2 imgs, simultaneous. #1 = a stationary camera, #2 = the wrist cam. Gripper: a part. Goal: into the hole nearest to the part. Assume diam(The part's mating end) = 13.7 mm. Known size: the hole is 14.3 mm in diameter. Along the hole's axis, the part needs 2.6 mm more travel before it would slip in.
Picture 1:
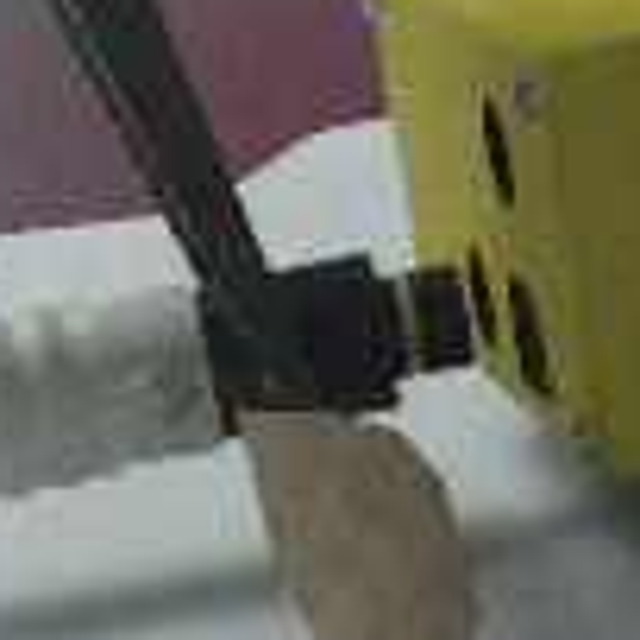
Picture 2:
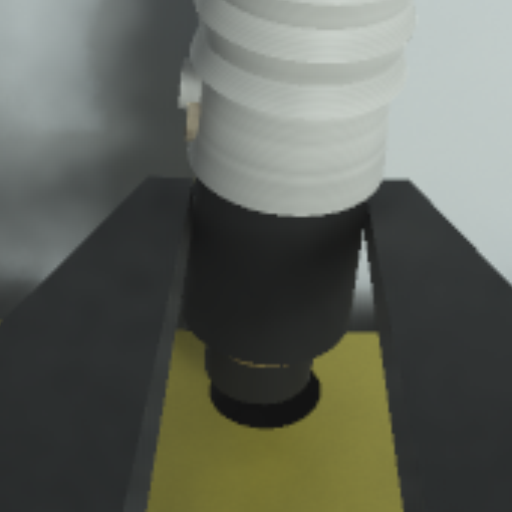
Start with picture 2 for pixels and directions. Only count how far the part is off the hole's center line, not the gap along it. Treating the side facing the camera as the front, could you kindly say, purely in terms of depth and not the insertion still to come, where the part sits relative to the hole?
Behind it
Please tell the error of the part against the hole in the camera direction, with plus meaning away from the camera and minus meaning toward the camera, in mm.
+1.2 mm
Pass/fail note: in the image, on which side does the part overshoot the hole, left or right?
Left
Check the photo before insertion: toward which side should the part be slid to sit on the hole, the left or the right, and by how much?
The right, 1.0 mm
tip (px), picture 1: [465, 313]
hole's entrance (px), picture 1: [481, 298]
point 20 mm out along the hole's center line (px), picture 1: [332, 330]
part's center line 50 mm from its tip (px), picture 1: [85, 390]
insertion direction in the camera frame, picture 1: [0.96, -0.20, 0.20]
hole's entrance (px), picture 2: [265, 389]
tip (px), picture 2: [257, 369]
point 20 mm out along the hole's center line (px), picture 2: [265, 275]
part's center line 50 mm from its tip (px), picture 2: [301, 39]
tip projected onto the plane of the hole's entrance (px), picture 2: [257, 383]
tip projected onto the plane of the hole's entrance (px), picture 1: [484, 308]
